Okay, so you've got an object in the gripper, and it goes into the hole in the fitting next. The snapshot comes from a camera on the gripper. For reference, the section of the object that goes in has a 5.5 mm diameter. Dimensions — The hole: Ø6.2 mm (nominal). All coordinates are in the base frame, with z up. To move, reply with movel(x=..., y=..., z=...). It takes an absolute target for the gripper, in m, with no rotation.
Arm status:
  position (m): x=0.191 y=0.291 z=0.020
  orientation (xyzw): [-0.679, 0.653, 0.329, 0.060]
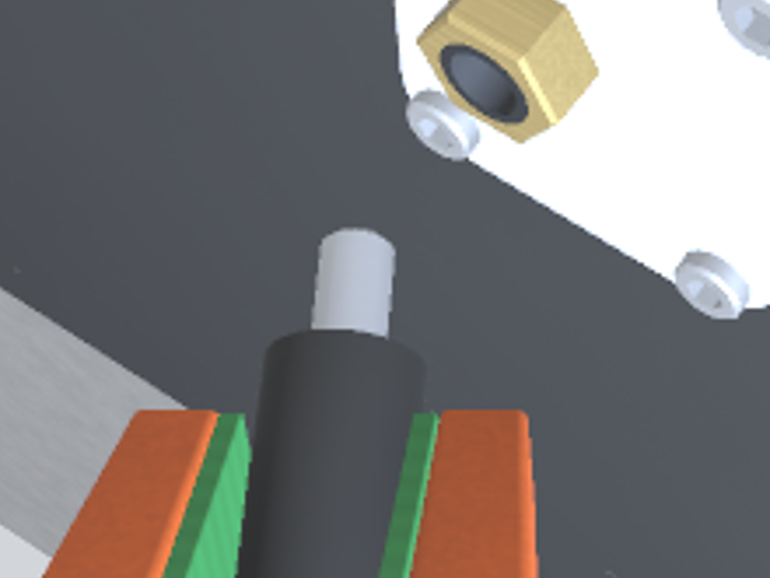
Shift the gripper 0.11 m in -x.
movel(x=0.081, y=0.291, z=0.020)
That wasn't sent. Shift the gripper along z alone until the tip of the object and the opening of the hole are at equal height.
movel(x=0.191, y=0.291, z=0.006)
